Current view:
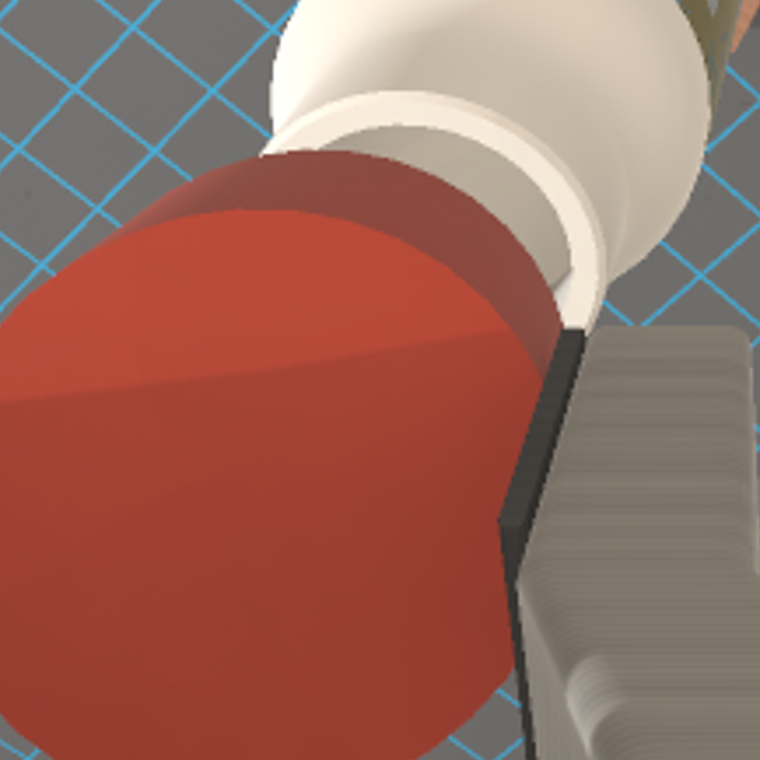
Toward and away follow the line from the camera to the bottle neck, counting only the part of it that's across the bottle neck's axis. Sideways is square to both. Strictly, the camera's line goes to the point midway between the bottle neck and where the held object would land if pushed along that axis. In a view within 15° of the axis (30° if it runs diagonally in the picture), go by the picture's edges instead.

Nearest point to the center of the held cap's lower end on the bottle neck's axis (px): (345, 410)
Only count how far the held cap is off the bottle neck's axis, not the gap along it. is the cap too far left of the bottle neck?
yes
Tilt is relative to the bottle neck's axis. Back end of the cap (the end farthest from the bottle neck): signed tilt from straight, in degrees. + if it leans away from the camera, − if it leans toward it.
-22°
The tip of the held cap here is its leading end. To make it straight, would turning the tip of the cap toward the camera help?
Yes
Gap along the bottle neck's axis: 17.2 mm
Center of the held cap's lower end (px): (317, 398)
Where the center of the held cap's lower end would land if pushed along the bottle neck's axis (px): (395, 249)
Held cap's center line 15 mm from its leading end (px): (274, 478)
